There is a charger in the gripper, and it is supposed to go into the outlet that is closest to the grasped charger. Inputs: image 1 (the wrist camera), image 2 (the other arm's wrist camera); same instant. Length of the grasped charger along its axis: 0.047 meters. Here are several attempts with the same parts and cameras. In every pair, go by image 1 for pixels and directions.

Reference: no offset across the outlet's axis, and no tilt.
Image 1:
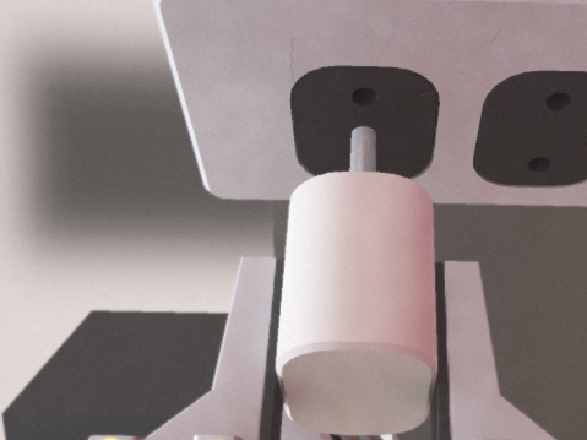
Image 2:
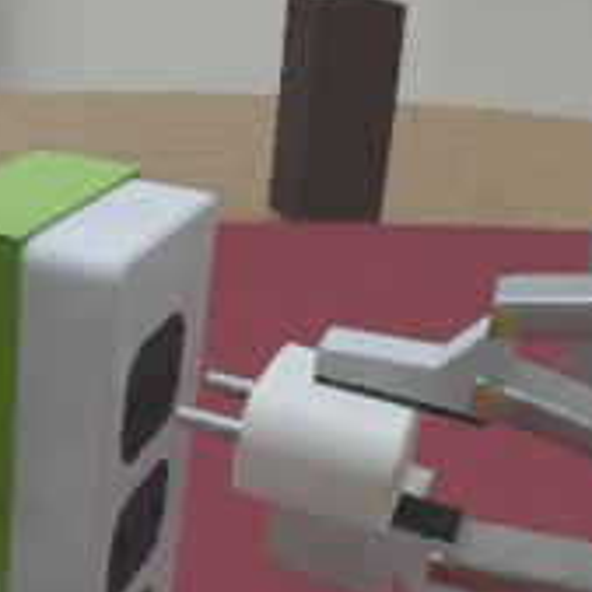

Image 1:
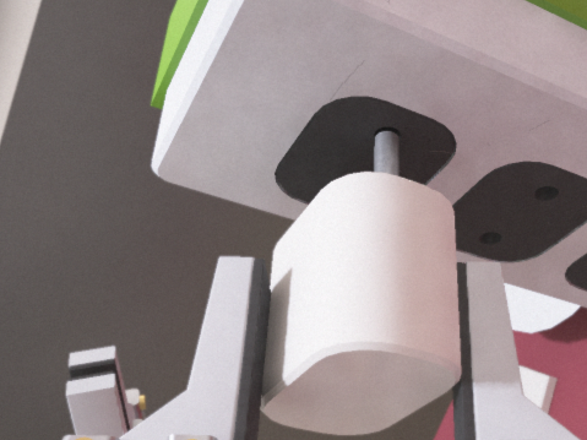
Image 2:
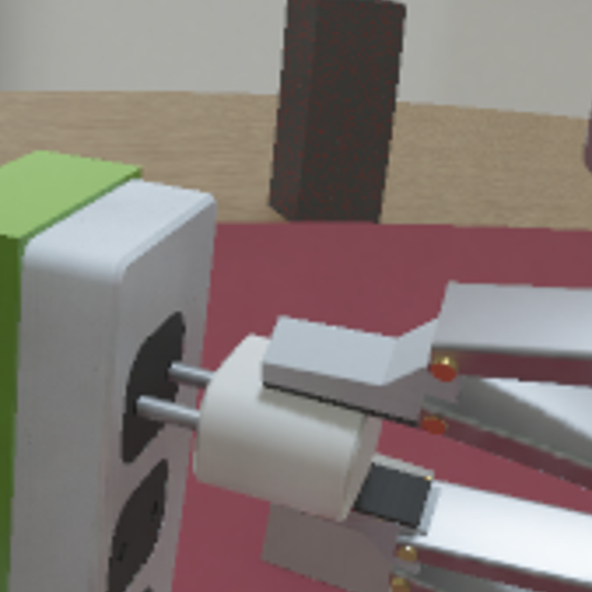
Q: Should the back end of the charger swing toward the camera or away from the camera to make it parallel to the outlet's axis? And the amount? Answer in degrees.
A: 0°
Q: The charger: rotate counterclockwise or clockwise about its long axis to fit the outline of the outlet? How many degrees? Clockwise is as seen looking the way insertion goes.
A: 0°
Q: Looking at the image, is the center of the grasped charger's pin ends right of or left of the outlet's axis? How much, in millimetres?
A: Left, 0.1 mm
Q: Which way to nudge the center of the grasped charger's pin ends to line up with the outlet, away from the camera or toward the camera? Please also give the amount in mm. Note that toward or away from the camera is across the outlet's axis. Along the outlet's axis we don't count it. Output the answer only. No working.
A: Toward, 0.2 mm
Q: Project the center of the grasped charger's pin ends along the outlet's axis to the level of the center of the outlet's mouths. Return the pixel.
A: [362, 164]
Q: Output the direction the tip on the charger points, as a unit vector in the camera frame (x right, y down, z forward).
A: [0.01, -0.84, 0.54]

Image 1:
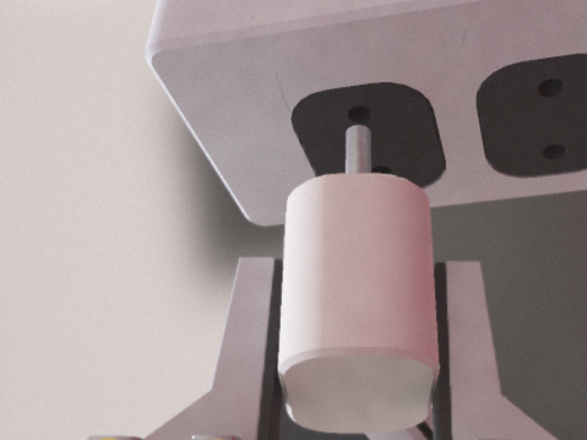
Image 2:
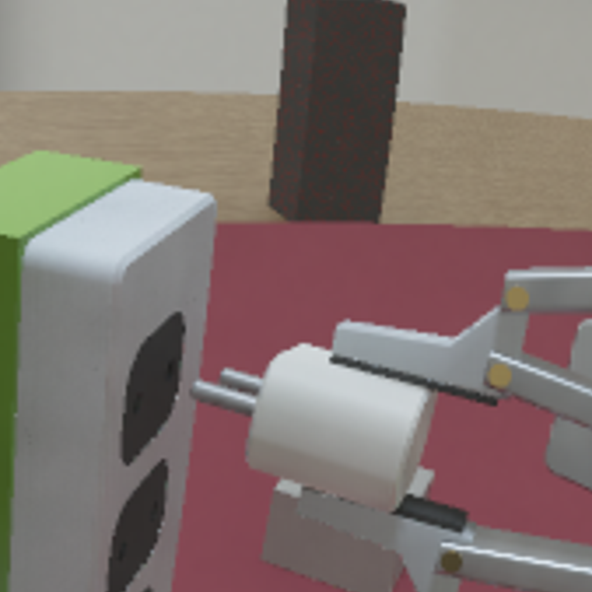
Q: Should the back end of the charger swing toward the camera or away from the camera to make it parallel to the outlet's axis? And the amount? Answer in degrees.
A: Toward, 2°
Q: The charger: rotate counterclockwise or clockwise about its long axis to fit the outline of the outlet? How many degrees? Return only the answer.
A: Counterclockwise, 13°
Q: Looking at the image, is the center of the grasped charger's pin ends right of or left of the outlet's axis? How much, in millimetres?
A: Left, 2.4 mm
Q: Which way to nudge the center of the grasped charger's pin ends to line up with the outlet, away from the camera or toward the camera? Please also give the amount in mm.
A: Away, 6.6 mm
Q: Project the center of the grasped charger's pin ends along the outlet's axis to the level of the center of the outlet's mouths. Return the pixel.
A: [359, 123]
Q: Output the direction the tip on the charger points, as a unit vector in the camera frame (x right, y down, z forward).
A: [-0.02, -0.86, 0.51]
